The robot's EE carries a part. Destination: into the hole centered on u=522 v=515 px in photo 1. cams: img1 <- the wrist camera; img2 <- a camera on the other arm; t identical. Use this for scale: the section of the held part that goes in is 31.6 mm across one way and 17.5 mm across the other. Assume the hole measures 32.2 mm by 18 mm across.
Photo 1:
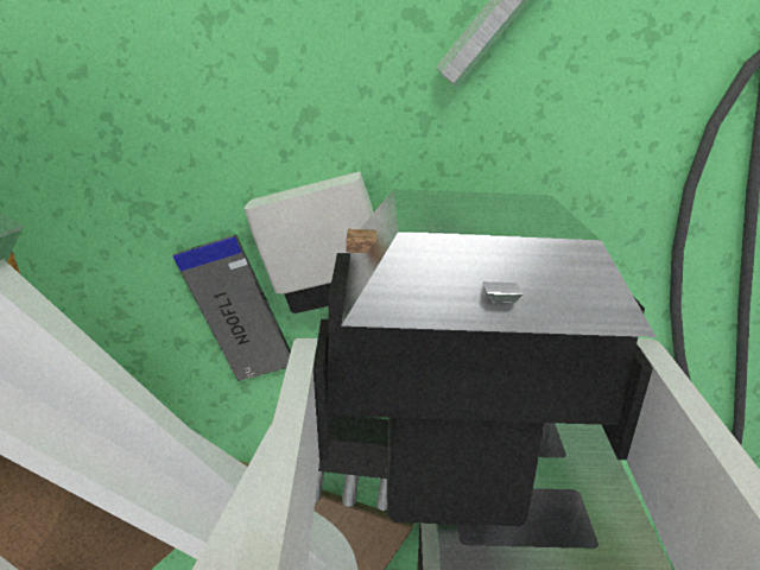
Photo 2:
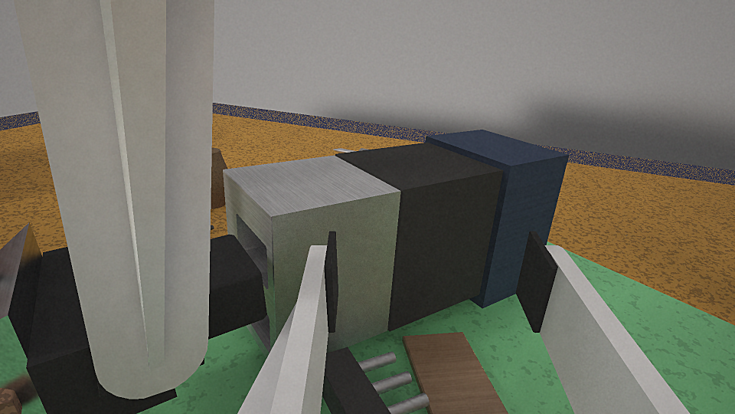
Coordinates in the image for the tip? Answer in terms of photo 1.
(453, 497)
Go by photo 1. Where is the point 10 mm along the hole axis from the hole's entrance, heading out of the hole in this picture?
(527, 485)
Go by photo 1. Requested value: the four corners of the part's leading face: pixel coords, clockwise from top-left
(389, 472), (509, 476), (524, 526), (390, 522)
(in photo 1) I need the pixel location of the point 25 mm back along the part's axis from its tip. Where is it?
(463, 408)
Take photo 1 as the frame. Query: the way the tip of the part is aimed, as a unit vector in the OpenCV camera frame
[-0.04, 0.92, 0.38]
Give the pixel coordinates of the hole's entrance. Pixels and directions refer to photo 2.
(251, 249)
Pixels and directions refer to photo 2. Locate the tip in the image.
(249, 272)
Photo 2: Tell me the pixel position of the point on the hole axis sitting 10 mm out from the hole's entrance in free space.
(224, 256)
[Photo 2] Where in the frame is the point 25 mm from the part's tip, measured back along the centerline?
(170, 297)
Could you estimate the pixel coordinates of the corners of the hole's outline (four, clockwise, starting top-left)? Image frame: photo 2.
(236, 212), (266, 247), (268, 291), (238, 252)
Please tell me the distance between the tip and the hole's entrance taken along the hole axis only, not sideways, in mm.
6.9 mm
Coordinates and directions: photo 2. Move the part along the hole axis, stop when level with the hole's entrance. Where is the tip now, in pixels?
(268, 267)
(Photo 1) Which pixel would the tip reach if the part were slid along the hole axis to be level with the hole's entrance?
(451, 519)
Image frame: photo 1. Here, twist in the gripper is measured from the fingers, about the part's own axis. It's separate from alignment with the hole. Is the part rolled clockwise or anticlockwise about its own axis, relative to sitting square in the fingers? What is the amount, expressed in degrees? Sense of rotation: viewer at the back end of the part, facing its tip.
0 degrees
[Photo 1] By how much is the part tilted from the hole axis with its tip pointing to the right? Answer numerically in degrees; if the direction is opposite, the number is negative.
-1
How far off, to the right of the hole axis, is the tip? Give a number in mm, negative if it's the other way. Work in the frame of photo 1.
-16.6
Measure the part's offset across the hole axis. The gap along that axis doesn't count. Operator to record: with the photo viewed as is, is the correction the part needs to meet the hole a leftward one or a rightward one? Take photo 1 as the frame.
Rightward
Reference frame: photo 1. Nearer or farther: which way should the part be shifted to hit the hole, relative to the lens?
Farther
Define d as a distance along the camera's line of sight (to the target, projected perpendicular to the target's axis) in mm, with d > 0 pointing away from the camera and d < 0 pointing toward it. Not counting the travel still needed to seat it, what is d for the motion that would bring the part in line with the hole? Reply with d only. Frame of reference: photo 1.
5.3
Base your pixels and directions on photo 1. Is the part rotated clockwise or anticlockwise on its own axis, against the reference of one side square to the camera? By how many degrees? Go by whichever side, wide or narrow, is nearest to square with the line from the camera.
Anticlockwise, 11 degrees
